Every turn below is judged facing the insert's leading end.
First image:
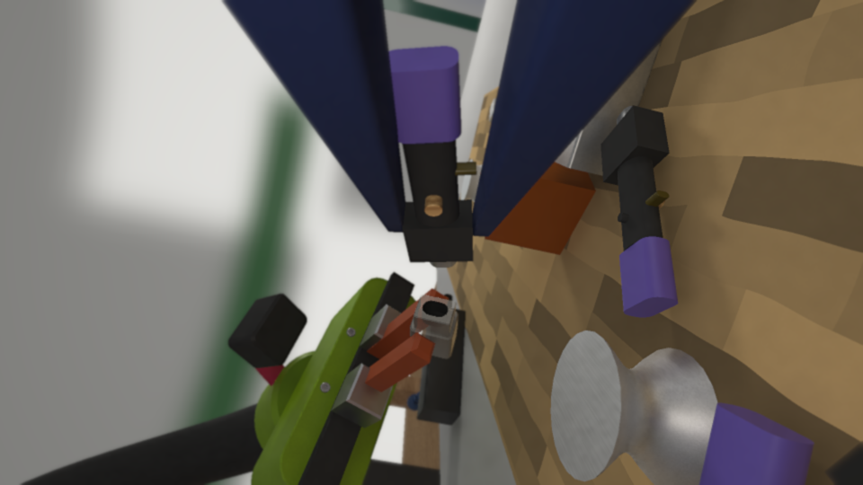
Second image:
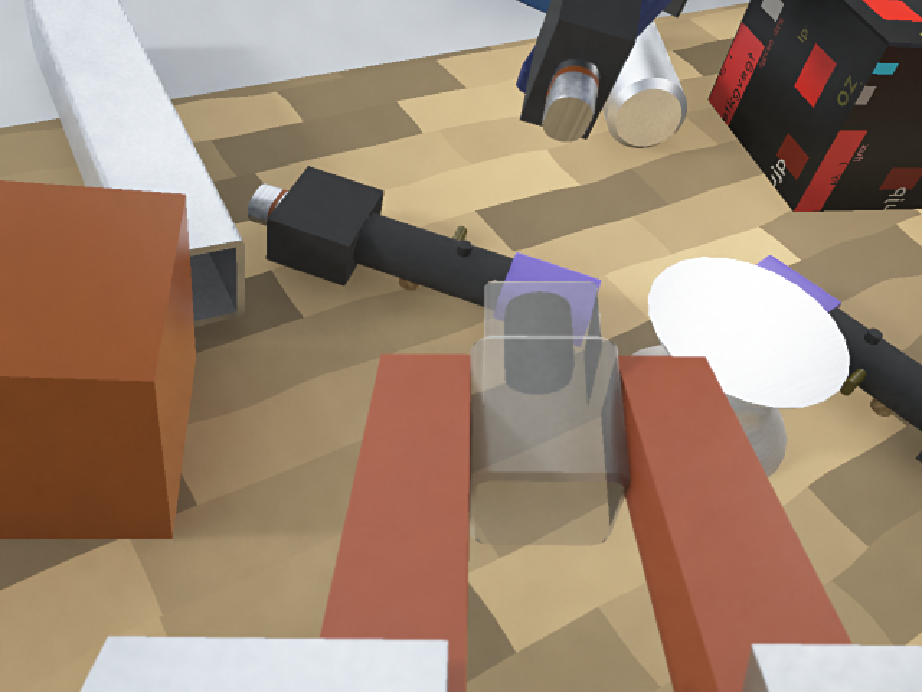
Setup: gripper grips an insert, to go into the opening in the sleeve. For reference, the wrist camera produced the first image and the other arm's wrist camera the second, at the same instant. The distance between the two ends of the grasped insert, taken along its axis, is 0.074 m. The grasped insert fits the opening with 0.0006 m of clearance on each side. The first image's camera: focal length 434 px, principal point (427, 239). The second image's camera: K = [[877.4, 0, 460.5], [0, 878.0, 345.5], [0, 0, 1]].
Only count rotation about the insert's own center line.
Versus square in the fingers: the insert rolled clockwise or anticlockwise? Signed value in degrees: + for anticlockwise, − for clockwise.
-0.8
